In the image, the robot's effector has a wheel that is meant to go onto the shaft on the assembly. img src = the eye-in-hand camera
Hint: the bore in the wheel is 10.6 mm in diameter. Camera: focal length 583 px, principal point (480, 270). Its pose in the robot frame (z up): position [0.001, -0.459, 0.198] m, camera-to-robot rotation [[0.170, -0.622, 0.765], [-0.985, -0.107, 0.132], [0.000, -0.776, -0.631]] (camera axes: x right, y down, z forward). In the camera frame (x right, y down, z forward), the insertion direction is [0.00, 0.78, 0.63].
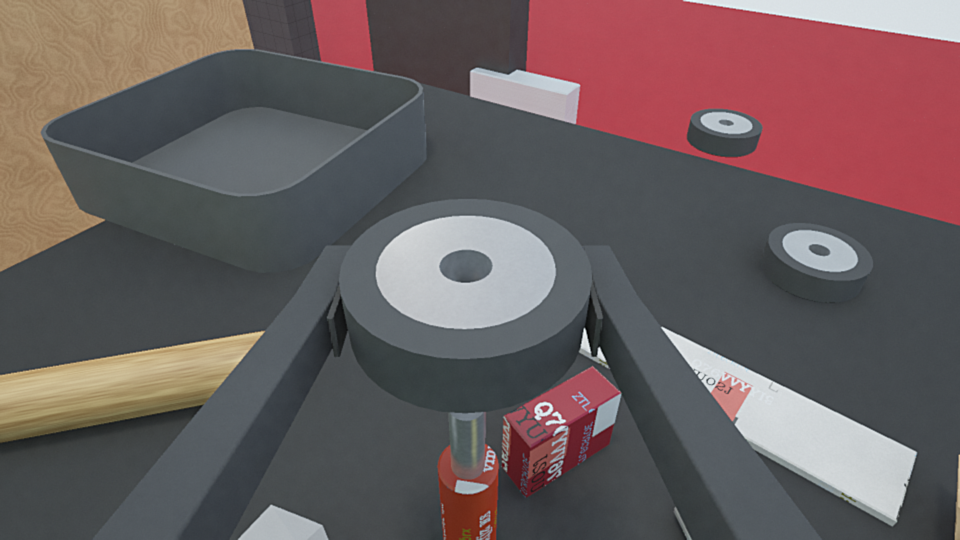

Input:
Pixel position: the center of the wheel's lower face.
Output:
(467, 321)

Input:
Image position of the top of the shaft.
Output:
(466, 405)

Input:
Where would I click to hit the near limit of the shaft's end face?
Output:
(466, 420)

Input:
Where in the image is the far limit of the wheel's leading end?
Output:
(465, 251)

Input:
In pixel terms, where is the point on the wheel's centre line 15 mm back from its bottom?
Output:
(465, 266)

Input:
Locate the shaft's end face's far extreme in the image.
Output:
(466, 390)

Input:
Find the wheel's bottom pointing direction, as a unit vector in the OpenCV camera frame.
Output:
[0.00, 0.78, 0.63]

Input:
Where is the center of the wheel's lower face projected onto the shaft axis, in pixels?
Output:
(464, 321)

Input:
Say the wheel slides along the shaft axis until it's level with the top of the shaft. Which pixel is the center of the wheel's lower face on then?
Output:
(468, 404)

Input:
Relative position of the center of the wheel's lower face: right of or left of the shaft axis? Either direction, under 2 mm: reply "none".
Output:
none

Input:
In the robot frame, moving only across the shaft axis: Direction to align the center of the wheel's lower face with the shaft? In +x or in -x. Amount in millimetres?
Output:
0 mm

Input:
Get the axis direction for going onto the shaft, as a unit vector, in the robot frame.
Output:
[0.00, 0.00, -1.00]

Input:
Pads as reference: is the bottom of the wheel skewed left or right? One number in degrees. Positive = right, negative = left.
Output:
0

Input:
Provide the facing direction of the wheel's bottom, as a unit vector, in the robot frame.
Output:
[0.00, 0.00, -1.00]

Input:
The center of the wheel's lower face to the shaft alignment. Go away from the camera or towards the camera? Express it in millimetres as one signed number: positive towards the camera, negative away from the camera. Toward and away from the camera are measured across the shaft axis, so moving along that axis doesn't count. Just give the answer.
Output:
0

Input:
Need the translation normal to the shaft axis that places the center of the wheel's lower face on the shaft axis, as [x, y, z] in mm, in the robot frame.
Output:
[-0.3, 0.4, 0.0]
